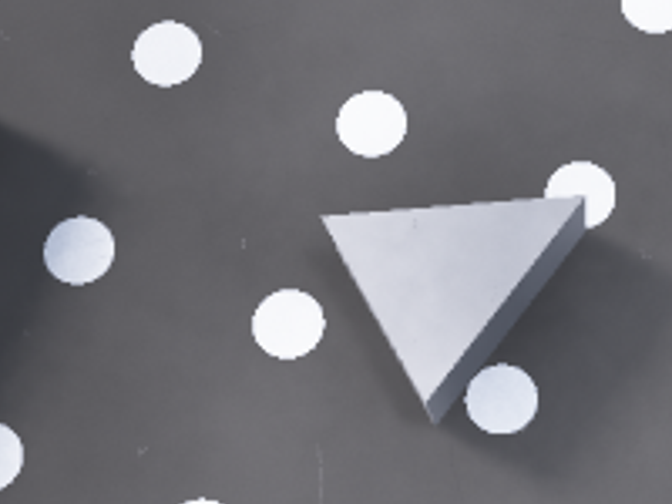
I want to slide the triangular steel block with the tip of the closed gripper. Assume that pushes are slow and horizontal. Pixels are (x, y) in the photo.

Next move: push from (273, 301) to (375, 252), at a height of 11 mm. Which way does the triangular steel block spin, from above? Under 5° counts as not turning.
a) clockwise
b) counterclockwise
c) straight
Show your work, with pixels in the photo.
In the photo, it goes mostly right.
The center of mass is at (449, 286).
The push's line passes above the center of mass.
Pushing right, above the center of mass, turns it clockwise.
Answer: a
